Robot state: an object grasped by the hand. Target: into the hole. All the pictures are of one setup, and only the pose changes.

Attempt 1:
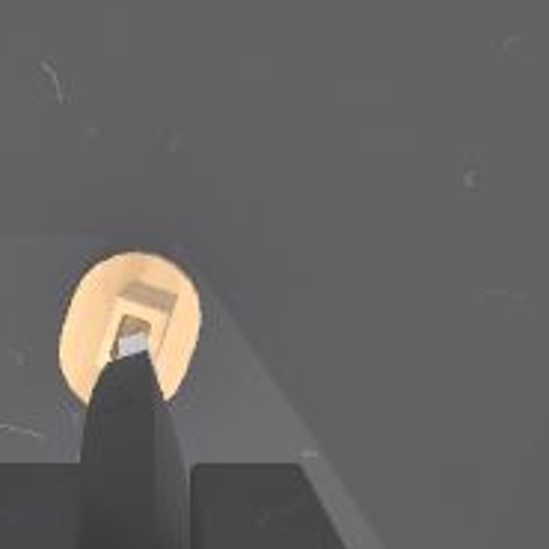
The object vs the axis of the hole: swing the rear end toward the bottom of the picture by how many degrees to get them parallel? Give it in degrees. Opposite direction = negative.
-9
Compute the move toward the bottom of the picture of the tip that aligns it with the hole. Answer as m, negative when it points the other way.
-0.001
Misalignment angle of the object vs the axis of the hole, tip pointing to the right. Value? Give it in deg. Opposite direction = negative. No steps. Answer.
-4
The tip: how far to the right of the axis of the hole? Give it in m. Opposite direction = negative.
0.002
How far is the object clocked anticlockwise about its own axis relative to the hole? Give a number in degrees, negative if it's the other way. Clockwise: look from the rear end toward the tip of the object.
37
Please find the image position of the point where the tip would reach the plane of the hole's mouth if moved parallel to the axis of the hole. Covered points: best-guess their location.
(144, 345)

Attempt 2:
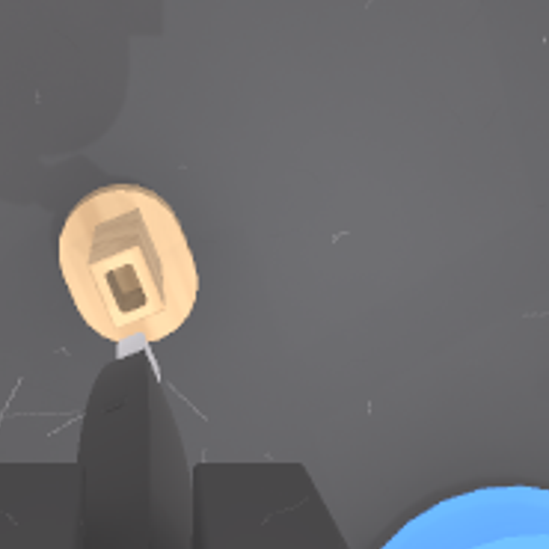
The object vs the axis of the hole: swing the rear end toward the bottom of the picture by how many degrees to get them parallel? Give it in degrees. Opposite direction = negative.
0
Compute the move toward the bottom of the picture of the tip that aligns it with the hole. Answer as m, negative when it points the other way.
-0.004
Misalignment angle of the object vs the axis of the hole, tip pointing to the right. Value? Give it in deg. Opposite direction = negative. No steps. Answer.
0
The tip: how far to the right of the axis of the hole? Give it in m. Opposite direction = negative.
0.002
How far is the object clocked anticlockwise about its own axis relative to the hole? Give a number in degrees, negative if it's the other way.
0
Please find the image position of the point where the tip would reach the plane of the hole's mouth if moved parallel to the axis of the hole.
(138, 315)

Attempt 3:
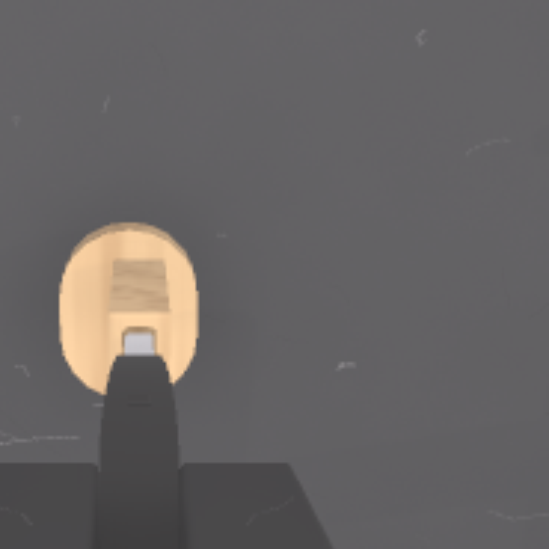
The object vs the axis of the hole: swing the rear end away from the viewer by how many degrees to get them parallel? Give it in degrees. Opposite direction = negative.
0
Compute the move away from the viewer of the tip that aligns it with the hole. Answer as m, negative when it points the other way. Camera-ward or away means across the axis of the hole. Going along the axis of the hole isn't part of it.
0.000
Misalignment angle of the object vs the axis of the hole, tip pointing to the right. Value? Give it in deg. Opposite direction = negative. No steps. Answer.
0
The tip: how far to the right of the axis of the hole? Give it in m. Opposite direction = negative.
0.000
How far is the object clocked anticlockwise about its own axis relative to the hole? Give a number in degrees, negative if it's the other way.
0
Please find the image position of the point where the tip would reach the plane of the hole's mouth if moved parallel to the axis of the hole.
(139, 352)

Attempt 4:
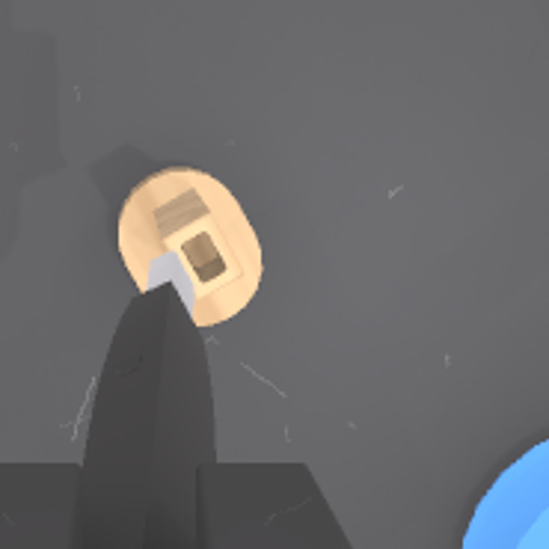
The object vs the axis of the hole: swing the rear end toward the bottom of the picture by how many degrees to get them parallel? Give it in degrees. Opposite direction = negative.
-13
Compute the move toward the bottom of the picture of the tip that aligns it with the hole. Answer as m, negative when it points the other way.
0.001
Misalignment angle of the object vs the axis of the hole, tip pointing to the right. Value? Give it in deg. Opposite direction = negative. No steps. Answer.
5
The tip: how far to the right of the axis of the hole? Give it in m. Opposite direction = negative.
-0.006
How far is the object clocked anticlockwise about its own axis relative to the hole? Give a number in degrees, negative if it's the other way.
-3
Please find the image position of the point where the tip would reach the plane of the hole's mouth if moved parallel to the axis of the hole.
(164, 248)
